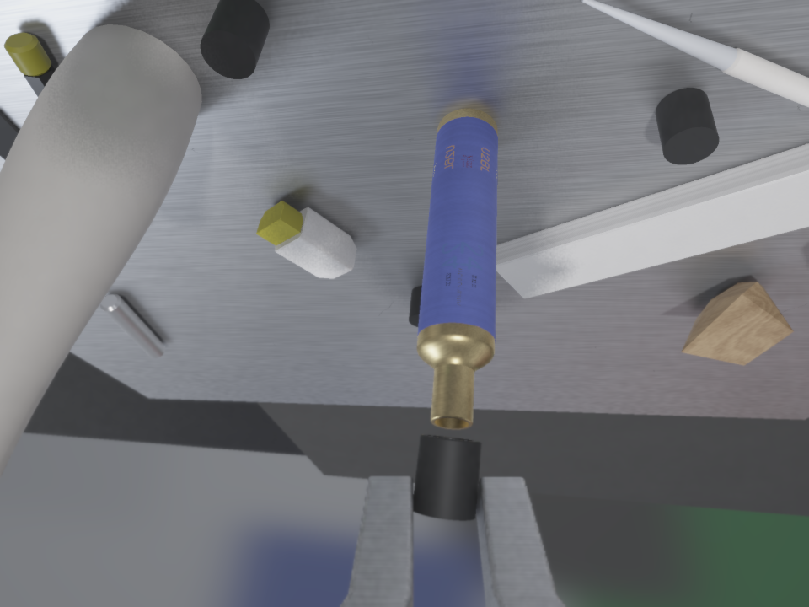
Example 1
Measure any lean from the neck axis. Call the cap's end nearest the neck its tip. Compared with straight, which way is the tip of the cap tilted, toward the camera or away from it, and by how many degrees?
Toward the camera, 18°
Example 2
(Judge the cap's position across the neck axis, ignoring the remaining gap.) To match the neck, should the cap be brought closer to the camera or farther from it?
Farther
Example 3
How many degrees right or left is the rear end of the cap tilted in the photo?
2° left.
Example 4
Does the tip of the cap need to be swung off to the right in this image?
No.
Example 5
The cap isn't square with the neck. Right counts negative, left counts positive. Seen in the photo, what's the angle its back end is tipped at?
2°
